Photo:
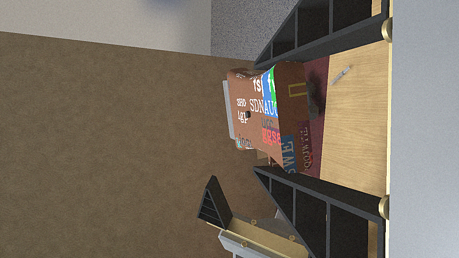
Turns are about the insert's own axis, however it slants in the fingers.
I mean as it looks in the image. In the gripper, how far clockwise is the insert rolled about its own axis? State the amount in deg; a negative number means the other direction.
-10
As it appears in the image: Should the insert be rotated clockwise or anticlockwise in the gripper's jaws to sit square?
Clockwise
